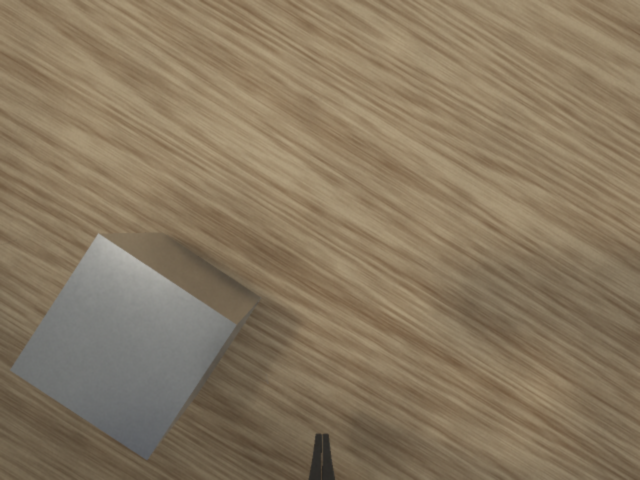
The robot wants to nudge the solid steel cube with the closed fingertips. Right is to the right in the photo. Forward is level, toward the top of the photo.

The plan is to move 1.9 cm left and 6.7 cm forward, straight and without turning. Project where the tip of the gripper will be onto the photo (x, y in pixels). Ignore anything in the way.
(265, 263)

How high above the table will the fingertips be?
3.7 cm

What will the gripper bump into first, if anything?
Nothing
